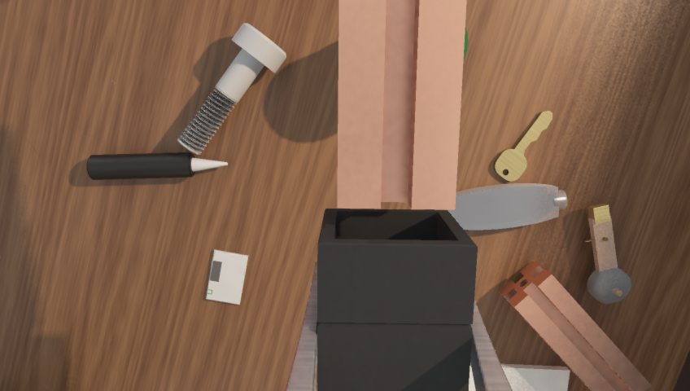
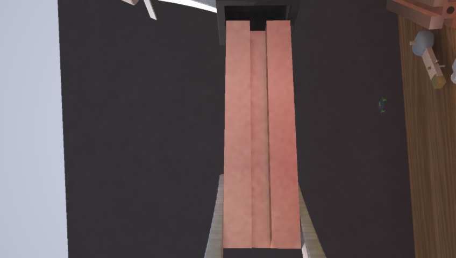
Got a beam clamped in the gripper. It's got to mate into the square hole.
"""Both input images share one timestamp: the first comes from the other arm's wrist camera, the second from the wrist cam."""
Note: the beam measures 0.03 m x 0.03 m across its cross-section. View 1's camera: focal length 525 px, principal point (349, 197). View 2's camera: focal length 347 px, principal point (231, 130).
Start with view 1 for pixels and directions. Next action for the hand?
It's lined up and straight, so push it straight in.
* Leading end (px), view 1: (391, 197)
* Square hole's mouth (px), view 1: (391, 224)
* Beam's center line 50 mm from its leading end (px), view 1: (397, 10)
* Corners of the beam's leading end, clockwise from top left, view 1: (339, 186), (436, 188), (455, 209), (337, 208)
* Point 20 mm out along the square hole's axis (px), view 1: (393, 154)
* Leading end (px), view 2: (256, 38)
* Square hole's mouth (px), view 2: (256, 25)
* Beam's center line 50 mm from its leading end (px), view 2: (258, 131)
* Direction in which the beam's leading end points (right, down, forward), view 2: [0.01, -0.96, 0.29]
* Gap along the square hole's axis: 7.8 mm
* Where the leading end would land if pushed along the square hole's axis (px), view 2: (256, 24)
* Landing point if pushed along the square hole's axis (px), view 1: (390, 224)
